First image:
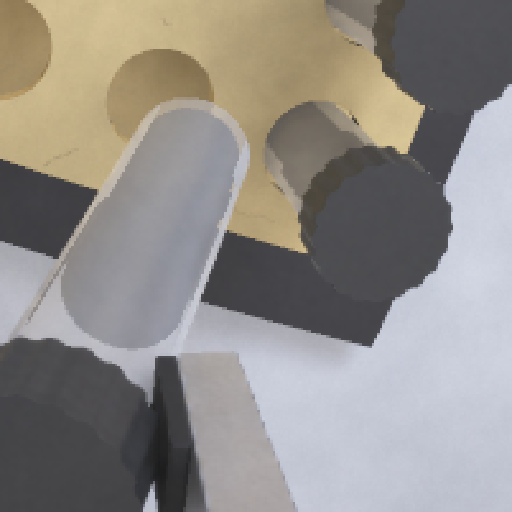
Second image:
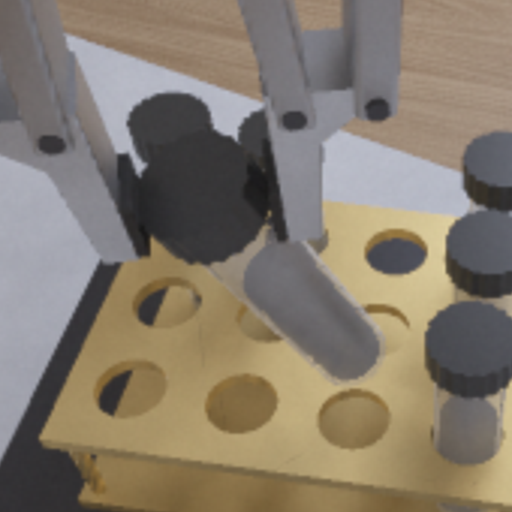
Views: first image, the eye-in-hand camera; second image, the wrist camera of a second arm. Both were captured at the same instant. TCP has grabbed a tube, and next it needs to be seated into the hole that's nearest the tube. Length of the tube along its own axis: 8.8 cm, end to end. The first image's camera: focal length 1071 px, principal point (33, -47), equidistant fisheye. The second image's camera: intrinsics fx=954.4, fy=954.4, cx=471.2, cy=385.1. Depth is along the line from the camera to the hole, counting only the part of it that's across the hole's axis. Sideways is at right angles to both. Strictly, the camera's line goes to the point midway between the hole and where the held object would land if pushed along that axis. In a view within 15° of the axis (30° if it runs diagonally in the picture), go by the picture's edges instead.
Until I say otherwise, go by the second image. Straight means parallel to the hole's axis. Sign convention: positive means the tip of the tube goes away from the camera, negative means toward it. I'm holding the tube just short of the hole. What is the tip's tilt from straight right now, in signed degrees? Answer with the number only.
10
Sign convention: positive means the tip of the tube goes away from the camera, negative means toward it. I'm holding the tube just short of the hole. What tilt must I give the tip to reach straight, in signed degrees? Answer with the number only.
-10
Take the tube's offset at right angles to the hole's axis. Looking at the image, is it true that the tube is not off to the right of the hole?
No
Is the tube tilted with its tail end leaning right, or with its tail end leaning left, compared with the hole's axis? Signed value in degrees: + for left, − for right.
19
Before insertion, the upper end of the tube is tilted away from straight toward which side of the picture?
Left
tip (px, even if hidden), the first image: (192, 149)
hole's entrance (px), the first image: (160, 101)
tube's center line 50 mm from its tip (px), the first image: (119, 302)
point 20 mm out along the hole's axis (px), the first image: (172, 128)
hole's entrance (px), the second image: (353, 418)
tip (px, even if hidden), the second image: (352, 353)
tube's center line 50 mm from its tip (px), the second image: (274, 272)
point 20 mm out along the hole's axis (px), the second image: (349, 381)
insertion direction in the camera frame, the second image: [-0.03, 0.58, 0.82]
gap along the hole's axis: 0.034 m
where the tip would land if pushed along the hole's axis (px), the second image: (360, 418)
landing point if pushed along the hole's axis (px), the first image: (169, 102)
